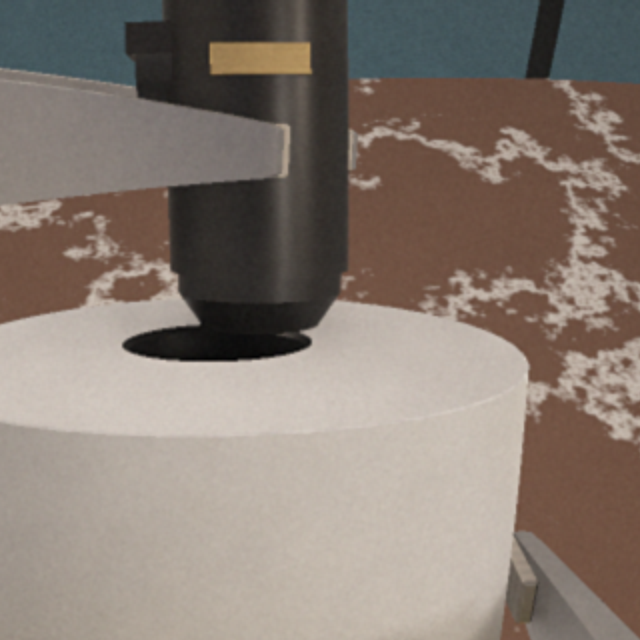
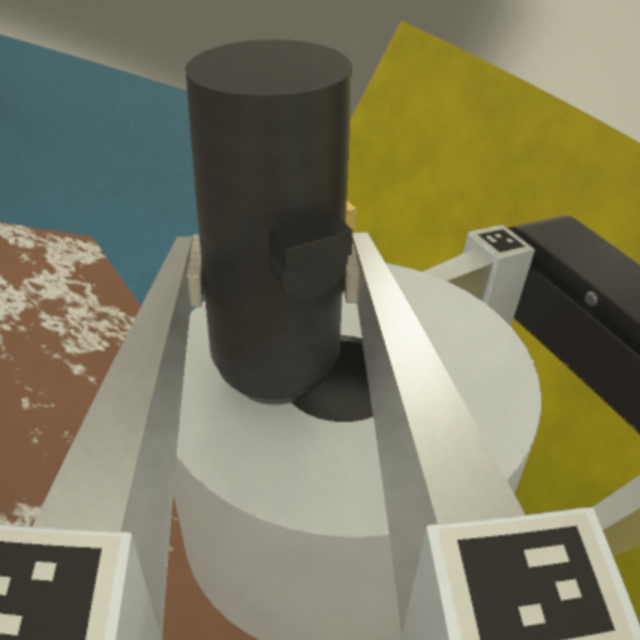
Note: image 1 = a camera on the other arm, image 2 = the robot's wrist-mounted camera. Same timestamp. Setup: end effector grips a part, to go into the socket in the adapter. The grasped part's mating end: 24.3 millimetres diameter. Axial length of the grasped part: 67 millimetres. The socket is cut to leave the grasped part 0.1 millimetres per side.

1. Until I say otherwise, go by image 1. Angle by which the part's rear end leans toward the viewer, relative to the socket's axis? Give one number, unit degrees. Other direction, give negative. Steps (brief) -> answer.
If it were straight, the part would be seen about 79° from end-on
It's seen about 79° from end-on
Its rear end leans 79 - 79 = 0°
Answer: 0
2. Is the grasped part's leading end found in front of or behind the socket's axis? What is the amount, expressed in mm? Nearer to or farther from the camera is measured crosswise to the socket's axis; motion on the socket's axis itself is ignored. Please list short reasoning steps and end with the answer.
Image 1: leading end at [260, 323], socket at [217, 341]
Image 2: leading end at [275, 374], socket at [341, 376]
Let g be the gap along the axis, d the offset away from image 1's camera, and s the offset to the right in image 1
s ≈ 6.2 mm
In image 1 it looks 2.6 mm out along the axis: 0.98 g + 0.2 d = 2.6
In image 2 it looks -13.9 mm across the axis (right is positive): -0.86 d - 0.51 s = -13.9
Solving: g = 0.1 mm, d = 12.5 mm
Answer: behind, 12.5 mm
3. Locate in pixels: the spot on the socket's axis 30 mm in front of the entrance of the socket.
[212, 122]
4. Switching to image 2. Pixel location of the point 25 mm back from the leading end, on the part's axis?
[273, 279]
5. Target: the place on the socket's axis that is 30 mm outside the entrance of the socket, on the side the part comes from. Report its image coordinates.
[348, 259]
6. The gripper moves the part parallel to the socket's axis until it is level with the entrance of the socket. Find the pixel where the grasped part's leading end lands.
[275, 375]
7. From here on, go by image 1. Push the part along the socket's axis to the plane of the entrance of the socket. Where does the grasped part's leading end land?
[260, 324]
